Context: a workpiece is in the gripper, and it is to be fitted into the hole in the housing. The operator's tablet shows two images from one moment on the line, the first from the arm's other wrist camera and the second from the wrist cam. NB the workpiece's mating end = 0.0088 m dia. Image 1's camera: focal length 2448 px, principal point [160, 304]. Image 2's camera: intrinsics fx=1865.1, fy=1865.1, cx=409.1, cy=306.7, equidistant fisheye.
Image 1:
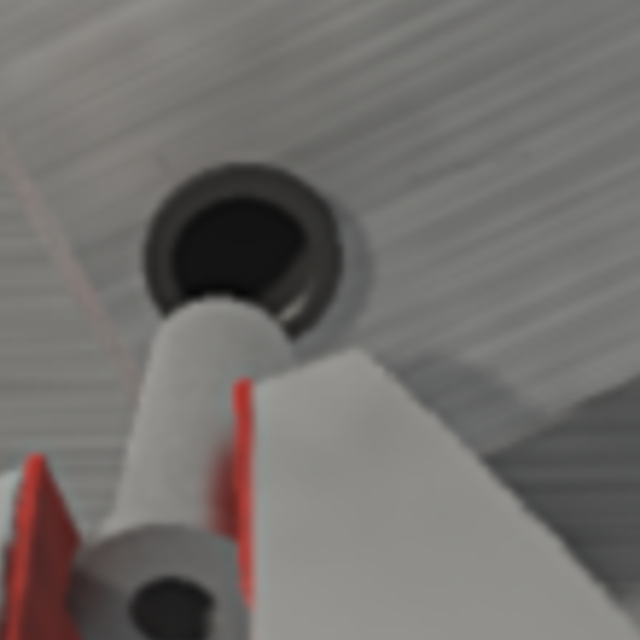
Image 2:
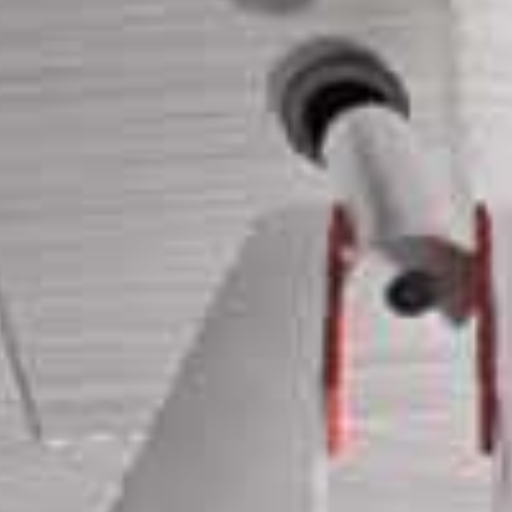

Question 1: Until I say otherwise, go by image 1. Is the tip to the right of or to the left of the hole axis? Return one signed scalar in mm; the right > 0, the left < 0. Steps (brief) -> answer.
Tip at [222, 360], hole at [243, 264]
Gap along the axis ≈ 8.2 mm
Pushed straight in, it lands at [218, 305]
Its miss has a component of 27.6 px to the left
Scale that way ≈ 15.45 px/mm
Offset = 27.6 / 15.45 = 1.8 mm
So: -1.8

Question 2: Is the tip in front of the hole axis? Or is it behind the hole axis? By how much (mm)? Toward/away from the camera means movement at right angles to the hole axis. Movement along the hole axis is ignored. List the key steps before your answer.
Image 1: tip at [222, 360], hole at [243, 264]
Image 2: tip at [369, 146], hole at [345, 118]
Let g be the gap along the axis, d the offset away from image 1's camera, and s the offset to the right in image 1
s ≈ -1.8 mm
In image 1 it looks 5.8 mm out along the axis: 0.4 g + 0.92 d + 0.01 s = 5.8
In image 2 it looks 2.6 mm out along the axis: 0.54 g - 0.82 d - 0.19 s = 2.6
Solving: g = 8.3 mm, d = 2.7 mm
So: 2.7 mm behind

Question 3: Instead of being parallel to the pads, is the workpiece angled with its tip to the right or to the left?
Right

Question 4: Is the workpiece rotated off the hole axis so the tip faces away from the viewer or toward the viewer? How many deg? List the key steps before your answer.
If it were straight, the workpiece would be seen about 26° from end-on
It's seen about 33° from end-on
Its tail end leans 33 - 26 = 7° away from the viewer, so its tip points toward the viewer
So: 7 degrees toward
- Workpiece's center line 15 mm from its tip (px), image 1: [195, 502]
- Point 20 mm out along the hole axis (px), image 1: [256, 405]
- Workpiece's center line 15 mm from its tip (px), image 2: [393, 229]
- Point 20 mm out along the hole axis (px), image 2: [339, 237]
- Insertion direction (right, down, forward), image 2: [0.00, -0.62, 0.78]
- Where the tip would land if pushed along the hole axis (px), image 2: [370, 100]
